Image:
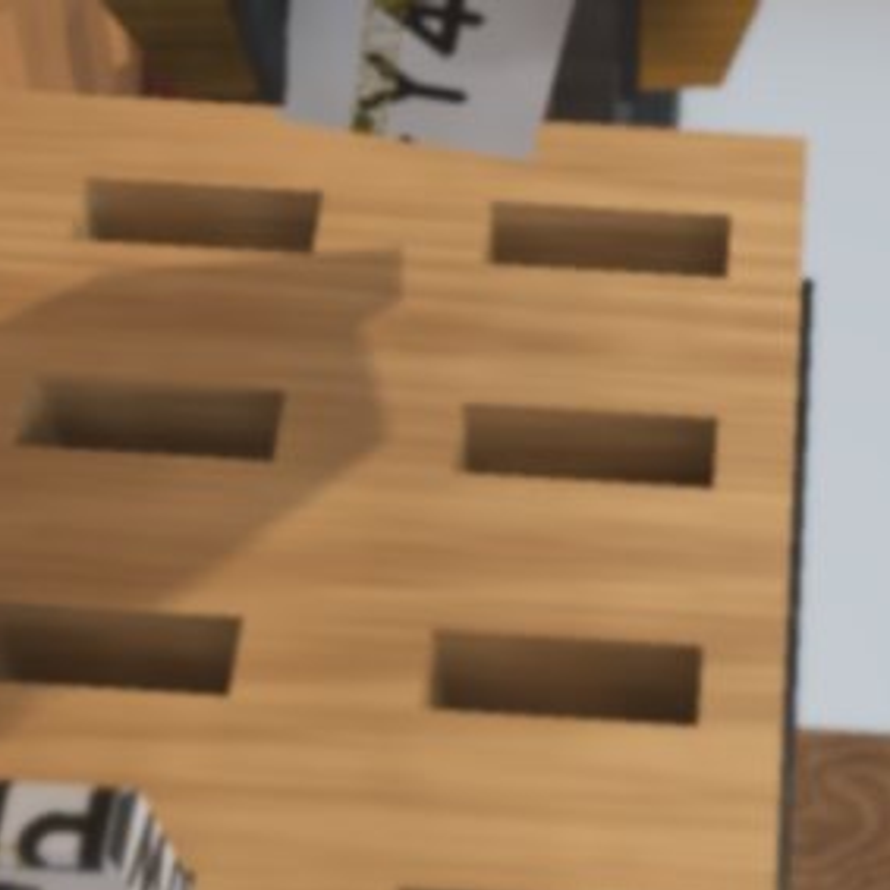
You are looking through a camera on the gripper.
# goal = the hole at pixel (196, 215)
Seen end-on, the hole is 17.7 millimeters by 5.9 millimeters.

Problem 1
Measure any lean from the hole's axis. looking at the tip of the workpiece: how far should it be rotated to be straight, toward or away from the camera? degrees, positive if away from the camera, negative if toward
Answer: -3.7°
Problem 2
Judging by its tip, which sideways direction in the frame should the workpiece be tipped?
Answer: Right
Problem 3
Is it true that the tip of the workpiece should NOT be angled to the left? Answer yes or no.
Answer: yes
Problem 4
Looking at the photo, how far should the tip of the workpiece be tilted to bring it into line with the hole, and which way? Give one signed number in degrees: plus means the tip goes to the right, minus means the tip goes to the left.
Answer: 13.1°
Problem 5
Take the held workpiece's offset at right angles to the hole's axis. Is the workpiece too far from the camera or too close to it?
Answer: Too close to the camera, by 4 mm.
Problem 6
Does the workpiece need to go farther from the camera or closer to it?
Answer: Farther from the camera, by 4 mm.
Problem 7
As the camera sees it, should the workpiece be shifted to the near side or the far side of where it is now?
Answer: the far side
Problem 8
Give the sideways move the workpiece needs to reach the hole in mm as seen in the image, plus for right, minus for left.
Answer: -16 mm
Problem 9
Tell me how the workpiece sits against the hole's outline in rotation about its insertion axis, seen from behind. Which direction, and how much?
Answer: Counterclockwise, 4.9 degrees
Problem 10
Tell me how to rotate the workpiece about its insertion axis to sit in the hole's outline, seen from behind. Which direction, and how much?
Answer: Clockwise, 4.9 degrees
